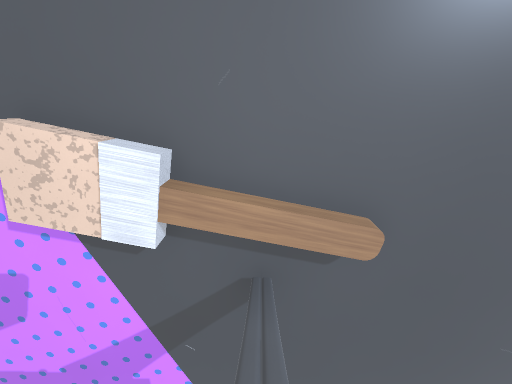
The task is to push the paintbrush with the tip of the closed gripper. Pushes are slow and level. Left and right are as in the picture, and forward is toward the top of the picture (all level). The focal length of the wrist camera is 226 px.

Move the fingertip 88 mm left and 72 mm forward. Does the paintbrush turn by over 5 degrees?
Yes.

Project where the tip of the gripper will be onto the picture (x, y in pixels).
[74, 159]

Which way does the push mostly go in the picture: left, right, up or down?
left

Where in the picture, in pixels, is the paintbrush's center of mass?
[162, 199]
